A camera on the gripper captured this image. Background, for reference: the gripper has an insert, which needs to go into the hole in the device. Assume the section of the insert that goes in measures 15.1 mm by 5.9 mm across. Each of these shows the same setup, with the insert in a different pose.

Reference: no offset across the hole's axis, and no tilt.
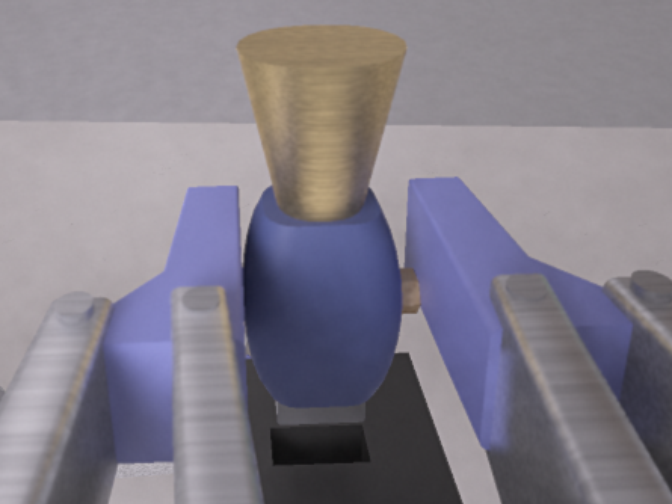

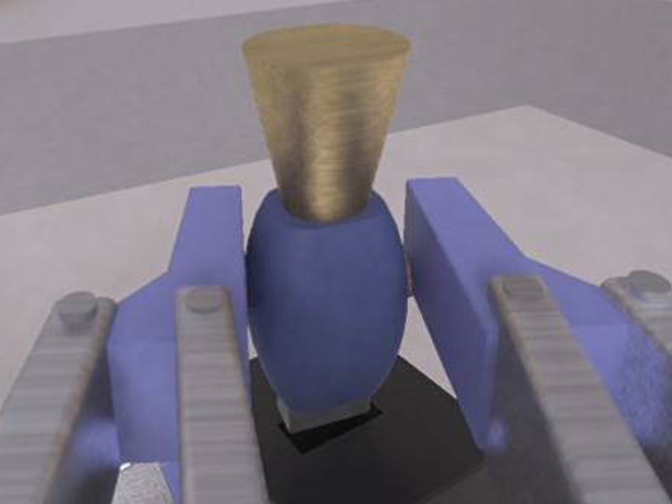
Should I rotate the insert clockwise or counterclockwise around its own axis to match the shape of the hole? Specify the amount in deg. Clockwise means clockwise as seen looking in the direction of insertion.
counterclockwise, 12°

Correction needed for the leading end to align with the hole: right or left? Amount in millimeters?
right, 1.2 mm

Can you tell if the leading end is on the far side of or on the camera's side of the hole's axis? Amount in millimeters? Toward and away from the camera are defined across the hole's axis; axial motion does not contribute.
far side, 1.5 mm

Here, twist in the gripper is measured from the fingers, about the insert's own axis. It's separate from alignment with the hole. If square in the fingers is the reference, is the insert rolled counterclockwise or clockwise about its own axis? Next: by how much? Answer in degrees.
counterclockwise, 16°
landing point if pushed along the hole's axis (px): (323, 412)

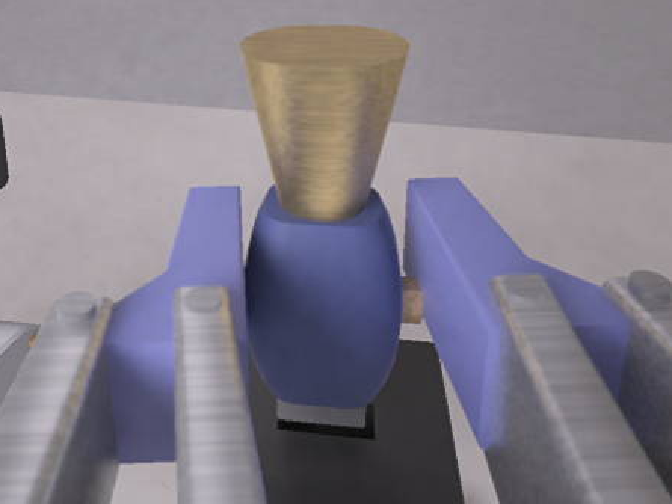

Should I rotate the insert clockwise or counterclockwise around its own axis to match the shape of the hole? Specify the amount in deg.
clockwise, 1°

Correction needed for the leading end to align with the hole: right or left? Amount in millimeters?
right, 0.8 mm

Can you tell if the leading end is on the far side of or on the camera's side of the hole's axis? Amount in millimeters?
camera's side, 2.3 mm

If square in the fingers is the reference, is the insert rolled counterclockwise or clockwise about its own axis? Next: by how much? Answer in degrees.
clockwise, 10°
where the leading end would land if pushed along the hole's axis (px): (321, 426)

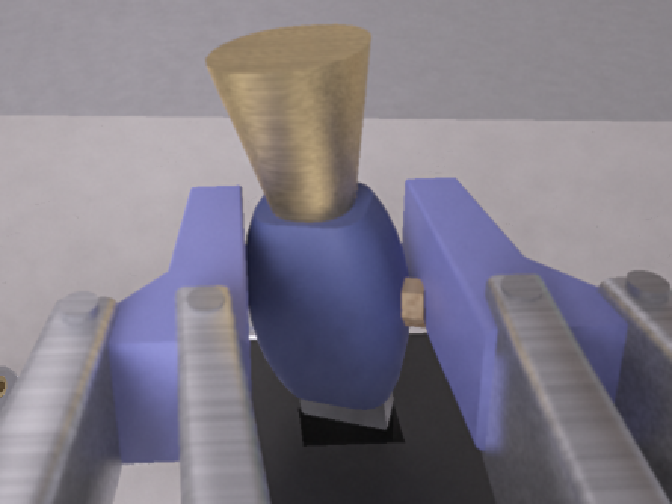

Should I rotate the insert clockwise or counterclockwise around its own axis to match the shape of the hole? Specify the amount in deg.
counterclockwise, 24°

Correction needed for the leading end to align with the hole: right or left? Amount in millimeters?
right, 0.4 mm

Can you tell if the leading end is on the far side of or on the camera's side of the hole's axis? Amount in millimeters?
far side, 2.2 mm

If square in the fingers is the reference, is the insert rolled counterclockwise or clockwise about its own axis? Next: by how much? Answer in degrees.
clockwise, 24°
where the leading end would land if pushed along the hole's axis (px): (347, 414)

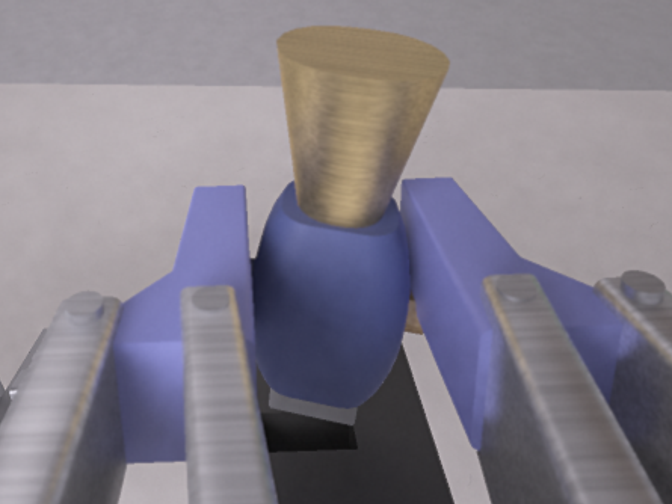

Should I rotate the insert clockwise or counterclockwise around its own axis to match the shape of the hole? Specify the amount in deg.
counterclockwise, 12°

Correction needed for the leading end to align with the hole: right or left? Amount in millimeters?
left, 1.2 mm

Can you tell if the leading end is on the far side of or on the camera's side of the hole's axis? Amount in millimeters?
far side, 3.2 mm

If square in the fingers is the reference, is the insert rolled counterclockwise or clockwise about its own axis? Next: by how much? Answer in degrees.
clockwise, 12°
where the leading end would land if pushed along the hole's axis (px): (312, 415)

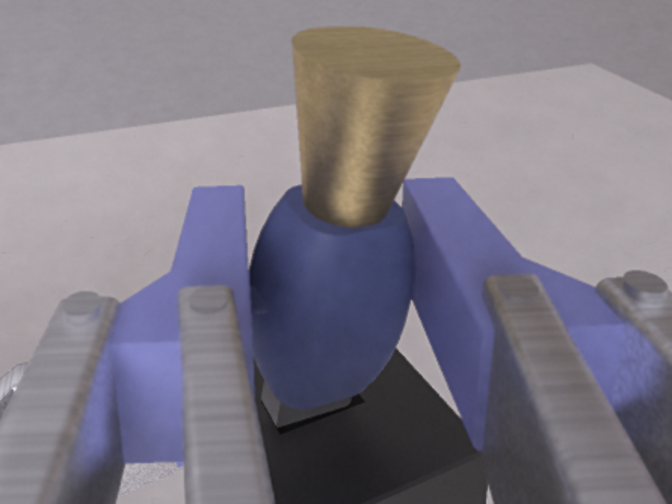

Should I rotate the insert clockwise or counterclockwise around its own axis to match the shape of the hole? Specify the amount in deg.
clockwise, 2°

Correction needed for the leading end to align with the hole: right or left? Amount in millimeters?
right, 1.4 mm

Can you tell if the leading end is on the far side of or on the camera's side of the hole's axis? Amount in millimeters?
camera's side, 1.8 mm

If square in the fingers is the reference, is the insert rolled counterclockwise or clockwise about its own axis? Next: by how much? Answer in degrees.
counterclockwise, 23°
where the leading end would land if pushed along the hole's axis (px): (305, 409)
